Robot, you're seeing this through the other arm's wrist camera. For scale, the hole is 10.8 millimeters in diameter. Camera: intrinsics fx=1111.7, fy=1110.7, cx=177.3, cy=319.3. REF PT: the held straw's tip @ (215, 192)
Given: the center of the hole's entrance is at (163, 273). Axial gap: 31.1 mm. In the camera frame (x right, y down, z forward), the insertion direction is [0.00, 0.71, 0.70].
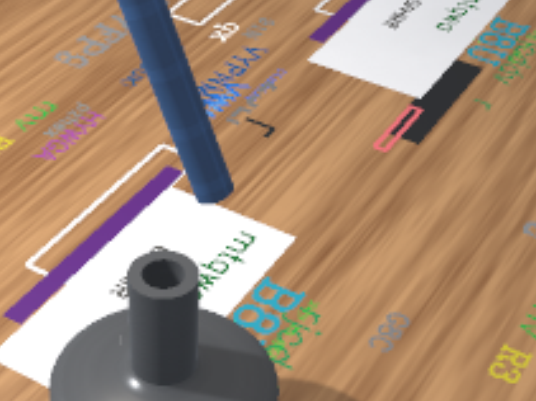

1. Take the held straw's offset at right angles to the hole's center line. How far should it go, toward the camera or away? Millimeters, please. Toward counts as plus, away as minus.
-7.2 mm
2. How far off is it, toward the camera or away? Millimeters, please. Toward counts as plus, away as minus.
+7.2 mm
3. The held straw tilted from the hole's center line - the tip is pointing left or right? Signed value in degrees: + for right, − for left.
19
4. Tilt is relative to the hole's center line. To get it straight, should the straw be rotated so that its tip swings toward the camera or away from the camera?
Away from the camera
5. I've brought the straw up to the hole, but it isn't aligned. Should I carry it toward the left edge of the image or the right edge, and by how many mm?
The left edge, 11.7 mm
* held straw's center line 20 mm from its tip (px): (185, 116)
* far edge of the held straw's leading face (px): (215, 181)
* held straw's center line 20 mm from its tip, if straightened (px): (217, 116)
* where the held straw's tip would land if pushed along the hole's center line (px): (211, 294)
